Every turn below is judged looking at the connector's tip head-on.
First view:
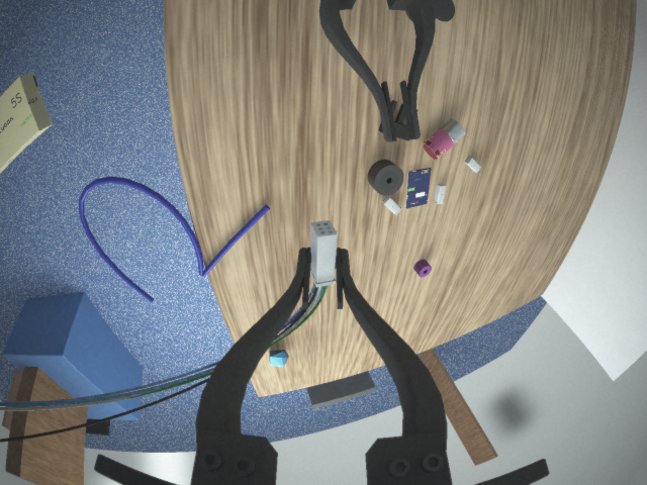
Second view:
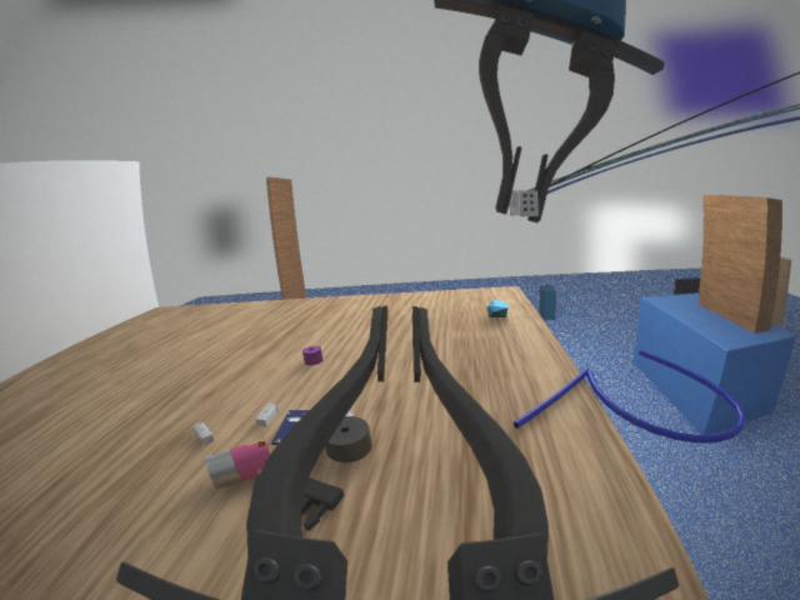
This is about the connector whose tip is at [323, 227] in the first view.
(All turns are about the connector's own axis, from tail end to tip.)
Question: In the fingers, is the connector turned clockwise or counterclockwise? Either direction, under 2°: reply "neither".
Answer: counterclockwise
